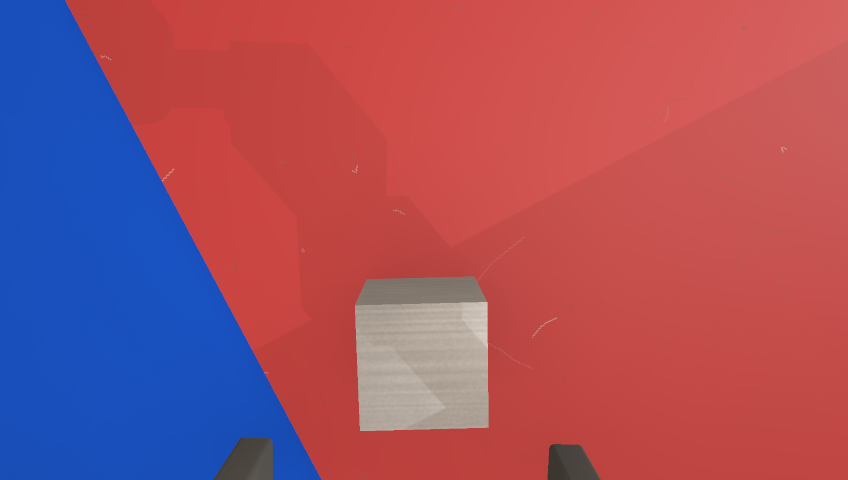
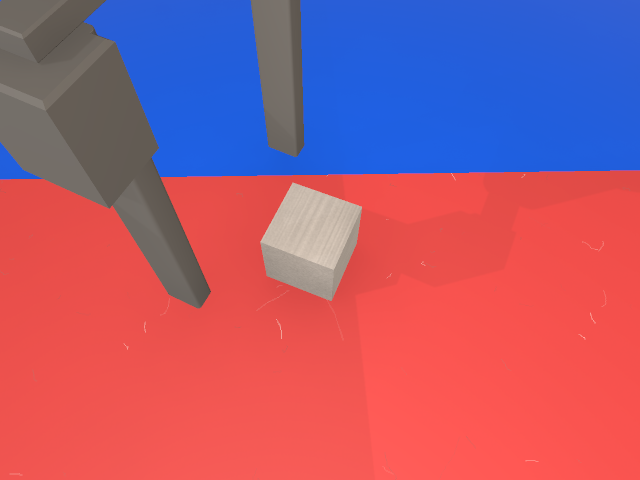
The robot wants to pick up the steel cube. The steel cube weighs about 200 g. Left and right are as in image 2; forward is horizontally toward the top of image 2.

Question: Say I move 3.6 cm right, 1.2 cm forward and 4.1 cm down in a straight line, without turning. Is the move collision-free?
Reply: No.
